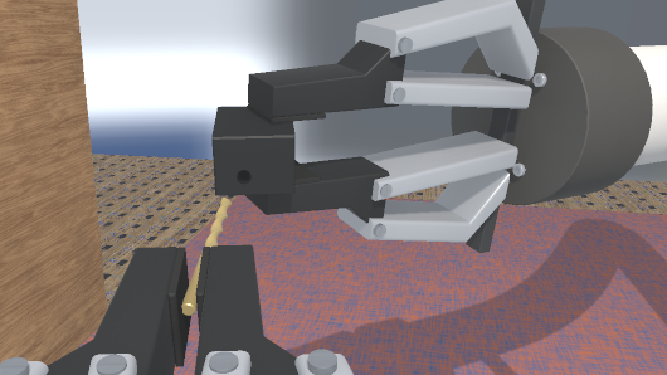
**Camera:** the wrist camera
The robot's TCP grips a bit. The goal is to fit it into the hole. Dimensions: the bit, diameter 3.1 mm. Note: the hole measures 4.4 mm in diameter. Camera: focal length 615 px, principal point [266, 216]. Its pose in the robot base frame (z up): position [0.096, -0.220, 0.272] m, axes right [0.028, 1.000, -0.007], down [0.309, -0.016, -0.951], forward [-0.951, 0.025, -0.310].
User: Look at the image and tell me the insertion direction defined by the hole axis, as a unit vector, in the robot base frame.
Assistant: [-0.99, 0.01, 0.15]
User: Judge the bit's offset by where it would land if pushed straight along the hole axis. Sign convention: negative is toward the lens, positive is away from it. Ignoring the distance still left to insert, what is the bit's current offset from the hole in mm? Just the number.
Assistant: 3.9
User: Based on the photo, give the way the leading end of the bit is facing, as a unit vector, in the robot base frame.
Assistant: [-0.98, 0.12, 0.15]
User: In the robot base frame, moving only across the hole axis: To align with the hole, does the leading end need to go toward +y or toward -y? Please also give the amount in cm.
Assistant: +y, 0.46 cm
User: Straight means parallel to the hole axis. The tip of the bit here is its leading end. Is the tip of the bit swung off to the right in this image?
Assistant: Yes.
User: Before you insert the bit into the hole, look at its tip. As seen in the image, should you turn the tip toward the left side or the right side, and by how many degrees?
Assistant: The left side, 6 degrees
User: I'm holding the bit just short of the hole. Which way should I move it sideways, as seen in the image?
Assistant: Right.
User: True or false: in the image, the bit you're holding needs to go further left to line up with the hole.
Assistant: False
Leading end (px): [227, 201]
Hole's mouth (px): [243, 177]
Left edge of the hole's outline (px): [236, 176]
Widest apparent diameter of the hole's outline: 15 px
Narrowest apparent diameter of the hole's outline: 14 px
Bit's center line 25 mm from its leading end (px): [211, 245]
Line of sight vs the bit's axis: 27 deg
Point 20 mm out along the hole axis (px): [242, 207]
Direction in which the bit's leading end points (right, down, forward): [0.10, -0.45, 0.89]
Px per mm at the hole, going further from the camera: 3.2
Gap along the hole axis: 0.88 cm
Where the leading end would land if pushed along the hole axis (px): [228, 188]
